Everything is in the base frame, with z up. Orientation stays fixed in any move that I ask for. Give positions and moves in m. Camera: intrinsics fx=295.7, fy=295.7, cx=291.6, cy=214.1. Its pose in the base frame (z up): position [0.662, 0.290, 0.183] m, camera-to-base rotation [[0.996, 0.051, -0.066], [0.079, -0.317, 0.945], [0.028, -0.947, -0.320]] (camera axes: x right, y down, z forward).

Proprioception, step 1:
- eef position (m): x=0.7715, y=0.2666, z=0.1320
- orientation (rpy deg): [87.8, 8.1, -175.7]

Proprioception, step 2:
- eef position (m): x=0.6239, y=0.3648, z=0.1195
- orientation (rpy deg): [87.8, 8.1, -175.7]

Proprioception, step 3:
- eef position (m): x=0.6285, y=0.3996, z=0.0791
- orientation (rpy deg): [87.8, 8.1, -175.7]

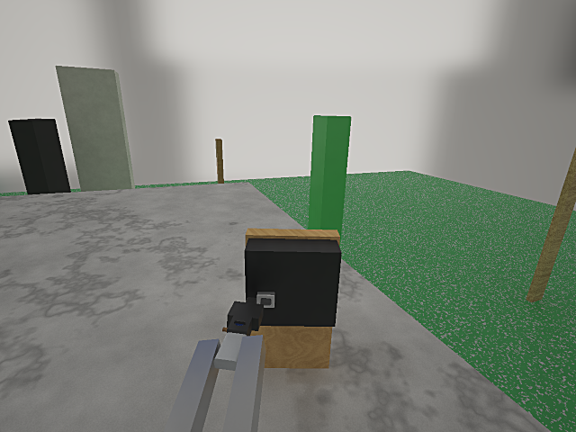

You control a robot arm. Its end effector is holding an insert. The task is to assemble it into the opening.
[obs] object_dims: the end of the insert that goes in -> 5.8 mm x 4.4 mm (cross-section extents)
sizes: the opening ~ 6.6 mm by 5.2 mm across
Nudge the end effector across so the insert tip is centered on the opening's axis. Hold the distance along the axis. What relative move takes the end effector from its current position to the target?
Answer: x=0.0081, y=0.0008, z=-0.0011
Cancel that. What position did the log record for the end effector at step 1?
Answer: x=0.7715, y=0.2666, z=0.1320
